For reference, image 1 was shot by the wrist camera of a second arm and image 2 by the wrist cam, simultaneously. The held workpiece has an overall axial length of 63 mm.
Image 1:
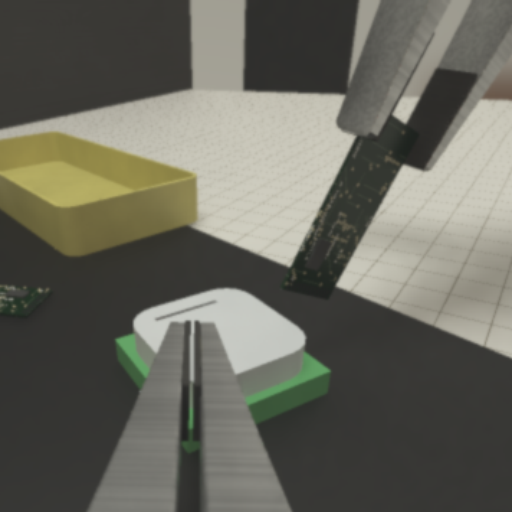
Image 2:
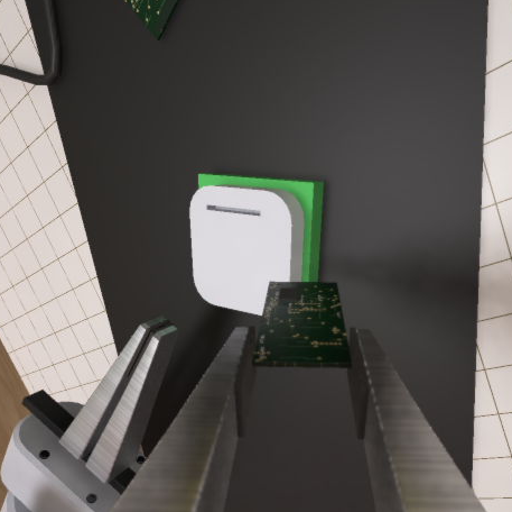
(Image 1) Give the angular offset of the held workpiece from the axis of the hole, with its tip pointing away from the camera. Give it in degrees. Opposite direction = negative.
-13
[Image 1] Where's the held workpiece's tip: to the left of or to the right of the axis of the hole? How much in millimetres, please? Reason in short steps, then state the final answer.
Tip at (304, 294), hole at (186, 310)
Gap along the axis ≈ 6.7 mm
Pushed straight in, it lands at (303, 310)
Its miss has a component of 116.1 px to the right
Scale that way ≈ 2.64 px/mm
Offset = 116.1 / 2.64 = 44.0 mm
=> 44.0 mm right
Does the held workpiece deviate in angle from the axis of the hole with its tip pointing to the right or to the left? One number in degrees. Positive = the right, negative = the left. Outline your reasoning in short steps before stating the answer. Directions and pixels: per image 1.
Tip at (304, 294)
50 mm back along its center line: (375, 160)
If it were straight, that would be at (320, 151)
The difference has a component of 63.0 px to the right
At about 3.22 px/mm, that's 63.0 / 3.22 = 19.6 mm
Its rear end leans asin(19.6 / 50) = 23° that way, so its tip points to the left
=> -23
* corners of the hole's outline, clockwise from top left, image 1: (154, 318), (215, 300), (218, 302), (156, 321)
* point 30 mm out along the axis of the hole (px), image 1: (183, 235)
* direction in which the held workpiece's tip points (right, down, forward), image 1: [-0.38, 0.85, 0.37]
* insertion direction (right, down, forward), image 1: [0.04, 0.83, 0.55]
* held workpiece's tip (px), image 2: (303, 283)
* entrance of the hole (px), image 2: (232, 210)
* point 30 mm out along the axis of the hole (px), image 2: (185, 218)
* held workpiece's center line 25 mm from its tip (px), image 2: (302, 308)
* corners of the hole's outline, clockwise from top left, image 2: (206, 204), (260, 210), (260, 216), (206, 209)
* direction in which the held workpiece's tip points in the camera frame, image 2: [0.02, -0.46, 0.89]
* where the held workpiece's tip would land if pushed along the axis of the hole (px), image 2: (310, 279)
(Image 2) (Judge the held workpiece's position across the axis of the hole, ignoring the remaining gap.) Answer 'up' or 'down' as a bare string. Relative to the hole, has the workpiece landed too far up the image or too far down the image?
down
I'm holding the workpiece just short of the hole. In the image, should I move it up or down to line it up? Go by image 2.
up
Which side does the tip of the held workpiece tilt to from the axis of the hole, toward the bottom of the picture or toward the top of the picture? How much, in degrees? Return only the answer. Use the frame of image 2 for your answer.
13° up
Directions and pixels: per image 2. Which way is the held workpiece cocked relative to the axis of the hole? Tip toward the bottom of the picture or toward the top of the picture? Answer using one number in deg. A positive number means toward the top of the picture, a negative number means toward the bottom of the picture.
13
